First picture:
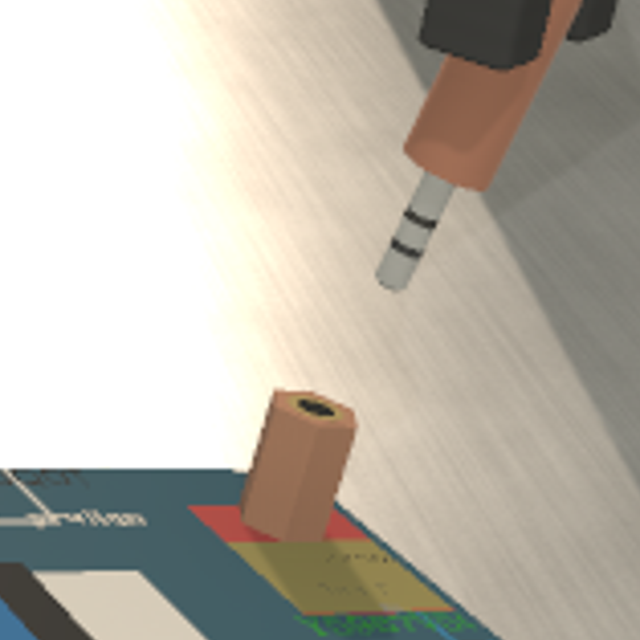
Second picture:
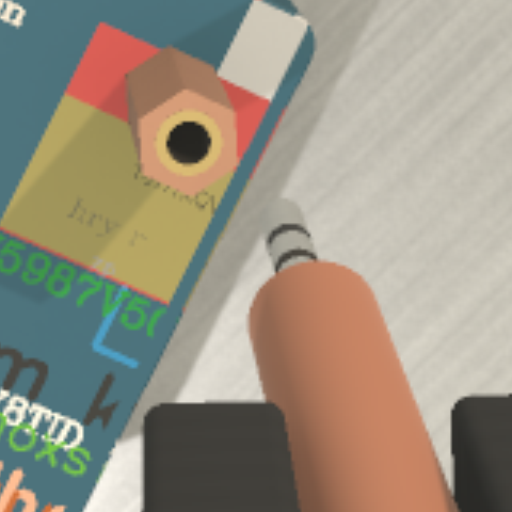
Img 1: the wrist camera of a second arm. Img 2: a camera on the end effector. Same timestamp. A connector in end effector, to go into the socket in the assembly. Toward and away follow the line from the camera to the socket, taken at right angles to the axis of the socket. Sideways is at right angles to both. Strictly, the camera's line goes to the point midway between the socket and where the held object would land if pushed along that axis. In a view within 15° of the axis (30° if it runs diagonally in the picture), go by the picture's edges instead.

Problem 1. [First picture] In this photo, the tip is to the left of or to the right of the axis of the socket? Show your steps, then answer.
Tip at (388, 285), socket at (315, 408)
Gap along the axis ≈ 13.4 mm
Pushed straight in, it lands at (351, 404)
Its miss has a component of 32.9 px to the right
Scale that way ≈ 9.7 px/mm
Offset = 32.9 / 9.7 = 3.4 mm
Answer: right
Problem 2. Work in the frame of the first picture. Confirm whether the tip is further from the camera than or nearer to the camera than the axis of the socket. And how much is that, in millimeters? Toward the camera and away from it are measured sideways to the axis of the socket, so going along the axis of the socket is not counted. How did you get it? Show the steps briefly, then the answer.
The first picture: tip at (388, 285), socket at (315, 408)
The second picture: tip at (279, 214), socket at (188, 142)
Let g be the gap along the axis, d the offset away from the first picture's camera, and s the offset to the right in the first picture
s ≈ 3.4 mm
In the first picture it looks 14.3 mm out along the axis: 0.95 g + 0.32 d = 14.3
In the second picture it looks 5.0 mm across the axis (right is positive): 1.0 d + 0.06 s = 5.0
Solving: g = 13.4 mm, d = 4.8 mm
Answer: further, 4.8 mm
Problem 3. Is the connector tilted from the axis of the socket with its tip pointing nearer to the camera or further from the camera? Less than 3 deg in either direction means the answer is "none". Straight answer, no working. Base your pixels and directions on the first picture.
further
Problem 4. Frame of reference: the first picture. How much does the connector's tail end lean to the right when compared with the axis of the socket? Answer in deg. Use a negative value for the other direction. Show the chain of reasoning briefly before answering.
Tip at (388, 285)
20 mm back along its center line: (471, 114)
If it were straight, that would be at (446, 101)
The difference has a component of 28.2 px to the right
At about 10.02 px/mm, that's 28.2 / 10.02 = 2.8 mm
Its tail end leans asin(2.8 / 20) = 8° that way, so its tip points to the left
Answer: +8
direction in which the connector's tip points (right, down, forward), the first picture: [-0.41, 0.85, 0.34]
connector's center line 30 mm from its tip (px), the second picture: (362, 476)
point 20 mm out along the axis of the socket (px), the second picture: (222, 234)
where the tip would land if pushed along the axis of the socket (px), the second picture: (251, 154)
